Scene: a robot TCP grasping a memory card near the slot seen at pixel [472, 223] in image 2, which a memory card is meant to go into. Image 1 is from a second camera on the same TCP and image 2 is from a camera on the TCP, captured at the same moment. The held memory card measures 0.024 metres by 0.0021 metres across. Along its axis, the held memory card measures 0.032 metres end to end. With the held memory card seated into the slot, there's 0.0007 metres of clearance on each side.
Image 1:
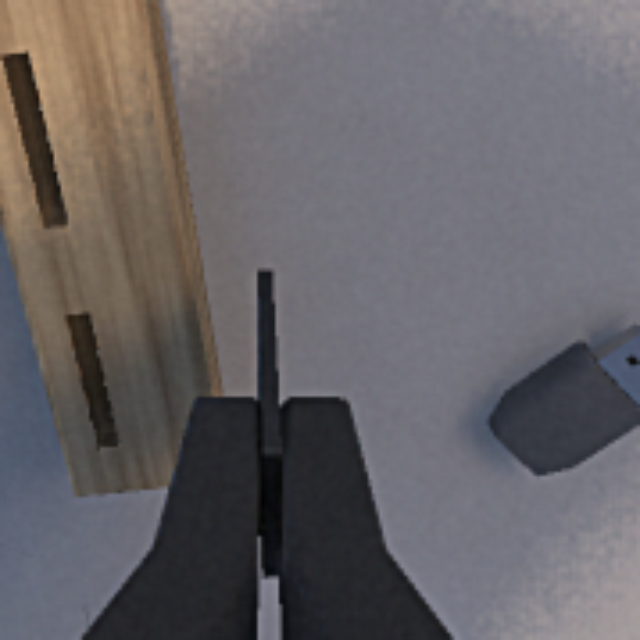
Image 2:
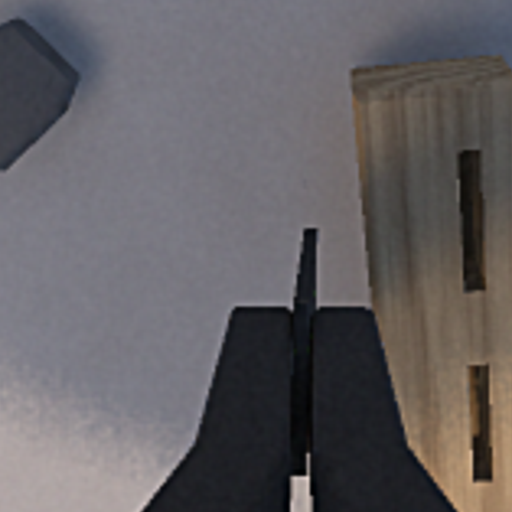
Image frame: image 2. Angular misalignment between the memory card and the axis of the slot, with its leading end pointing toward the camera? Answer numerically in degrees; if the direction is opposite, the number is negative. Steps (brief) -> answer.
Leading end at x=309, y=298
30 mm back along its center line: x=301, y=384
If it were straight, that would be at x=302, y=418
The difference has a component of 31.8 px toward the camera
At about 6.44 px/mm, that's 31.8 / 6.44 = 4.9 mm
Its tail end leans asin(4.9 / 30) = 9° that way, so its leading end points away from the camera
Answer: -9
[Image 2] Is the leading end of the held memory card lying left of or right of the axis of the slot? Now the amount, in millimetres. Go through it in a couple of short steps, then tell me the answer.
Leading end at x=309, y=298, slot at x=472, y=223
Gap along the axis ≈ 4.4 mm
Pushed straight in, it lands at x=310, y=285
Its miss has a component of 167.9 px left
Scale that way ≈ 6.05 px/mm
Offset = 167.9 / 6.05 = 27.8 mm
Answer: Left, 27.8 mm
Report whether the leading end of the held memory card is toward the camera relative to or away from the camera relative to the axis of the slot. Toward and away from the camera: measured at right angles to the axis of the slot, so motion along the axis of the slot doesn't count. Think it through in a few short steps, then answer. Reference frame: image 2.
Image 2: leading end at x=309, y=298, slot at x=472, y=223
Image 1: leading end at x=264, y=332, slot at x=94, y=384
Let g be the gap along the axis, d the offset away from image 2's camera, and s the offset to the right in image 2
s ≈ -27.7 mm
In image 2 it looks 3.9 mm out along the axis: 0.46 g + 0.87 d + 0.19 s = 3.9
In image 1 it looks -11.9 mm out along the axis: 0.61 g - 0.72 d + 0.31 s = -11.9
Solving: g = 4.3 mm, d = 8.3 mm
Answer: Away
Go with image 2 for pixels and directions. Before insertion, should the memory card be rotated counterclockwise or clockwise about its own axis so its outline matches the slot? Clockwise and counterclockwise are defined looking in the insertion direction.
Counterclockwise
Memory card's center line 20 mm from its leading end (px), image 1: x=268, y=440
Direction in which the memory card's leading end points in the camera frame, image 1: [-0.04, -0.60, 0.80]
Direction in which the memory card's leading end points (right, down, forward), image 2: [0.04, -0.19, 0.98]
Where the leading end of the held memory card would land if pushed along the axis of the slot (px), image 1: x=263, y=315
